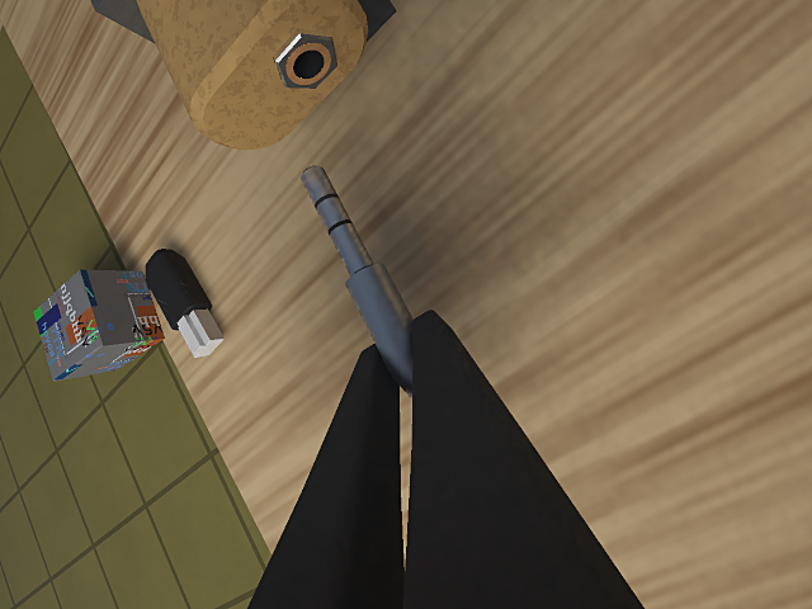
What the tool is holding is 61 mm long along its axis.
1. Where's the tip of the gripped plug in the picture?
(310, 171)
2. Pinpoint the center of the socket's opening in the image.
(308, 64)
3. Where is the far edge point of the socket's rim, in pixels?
(314, 76)
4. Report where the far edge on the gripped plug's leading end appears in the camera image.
(313, 175)
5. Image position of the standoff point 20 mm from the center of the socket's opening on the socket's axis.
(352, 142)
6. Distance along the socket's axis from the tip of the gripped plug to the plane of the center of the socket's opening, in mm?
8.6 mm
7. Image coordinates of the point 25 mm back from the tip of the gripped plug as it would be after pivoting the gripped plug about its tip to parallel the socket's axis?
(355, 256)
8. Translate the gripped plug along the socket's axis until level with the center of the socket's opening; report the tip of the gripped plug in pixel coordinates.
(296, 144)
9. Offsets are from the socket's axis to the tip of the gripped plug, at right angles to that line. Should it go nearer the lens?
Yes
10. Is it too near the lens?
No
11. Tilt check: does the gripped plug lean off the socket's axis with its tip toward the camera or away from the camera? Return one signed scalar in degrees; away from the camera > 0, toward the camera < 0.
-1
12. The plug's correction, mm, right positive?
10.9 mm
